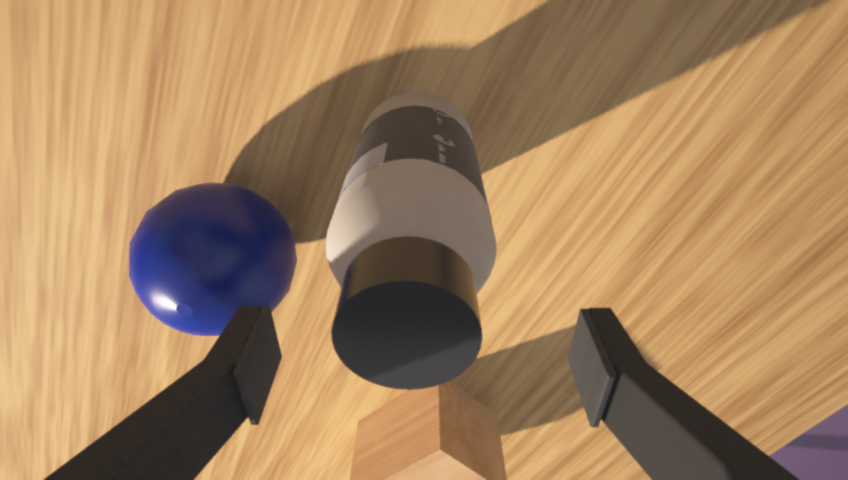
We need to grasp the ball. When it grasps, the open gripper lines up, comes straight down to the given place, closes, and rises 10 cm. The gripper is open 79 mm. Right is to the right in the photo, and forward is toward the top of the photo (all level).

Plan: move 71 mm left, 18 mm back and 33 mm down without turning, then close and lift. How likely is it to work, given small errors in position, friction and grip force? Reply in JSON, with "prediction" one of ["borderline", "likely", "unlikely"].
{"prediction": "likely"}

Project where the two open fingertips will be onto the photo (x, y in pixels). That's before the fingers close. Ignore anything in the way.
(109, 301) and (335, 302)
